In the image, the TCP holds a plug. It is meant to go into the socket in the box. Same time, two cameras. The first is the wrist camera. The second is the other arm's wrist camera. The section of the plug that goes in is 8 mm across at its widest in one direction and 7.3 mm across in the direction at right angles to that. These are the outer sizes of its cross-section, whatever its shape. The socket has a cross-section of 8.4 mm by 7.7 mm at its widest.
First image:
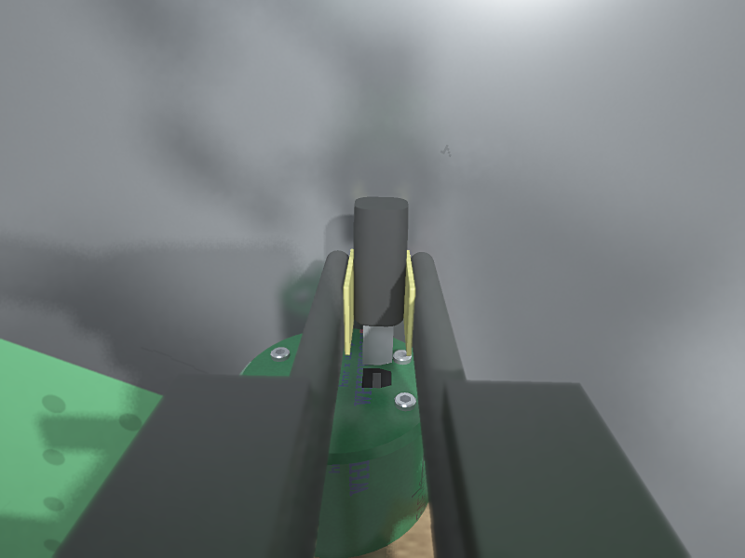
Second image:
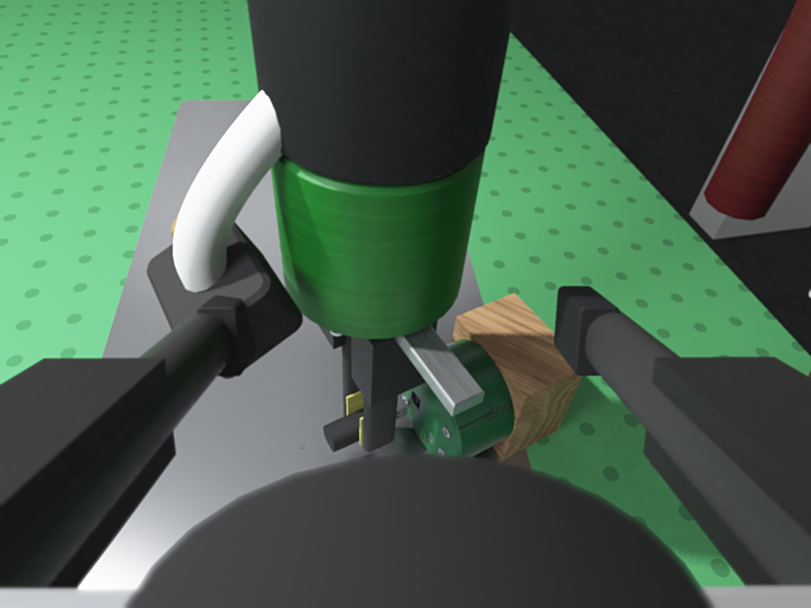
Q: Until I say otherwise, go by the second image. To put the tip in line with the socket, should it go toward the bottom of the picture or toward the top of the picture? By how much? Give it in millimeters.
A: 0 mm

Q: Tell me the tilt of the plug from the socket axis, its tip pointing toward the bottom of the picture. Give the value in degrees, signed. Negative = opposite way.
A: 0

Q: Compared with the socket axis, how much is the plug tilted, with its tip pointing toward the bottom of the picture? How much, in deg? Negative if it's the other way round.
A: 0
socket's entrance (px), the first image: (376,377)
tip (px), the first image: (377,356)
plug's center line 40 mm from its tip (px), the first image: (381,203)
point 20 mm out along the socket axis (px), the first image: (378,311)
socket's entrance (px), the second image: (415,399)
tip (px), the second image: (403,404)
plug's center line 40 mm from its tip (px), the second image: (328,439)
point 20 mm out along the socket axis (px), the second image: (380,416)
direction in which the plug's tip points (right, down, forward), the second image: [0.86, -0.33, 0.39]
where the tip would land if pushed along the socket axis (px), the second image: (415,399)
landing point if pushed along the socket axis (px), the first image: (377,378)
